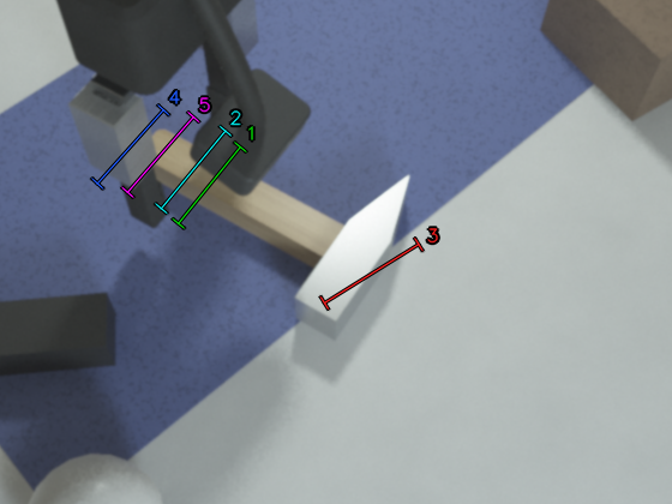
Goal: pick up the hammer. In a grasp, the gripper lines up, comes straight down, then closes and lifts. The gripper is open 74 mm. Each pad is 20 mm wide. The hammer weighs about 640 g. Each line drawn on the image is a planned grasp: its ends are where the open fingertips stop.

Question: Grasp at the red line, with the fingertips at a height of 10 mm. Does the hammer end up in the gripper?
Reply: No
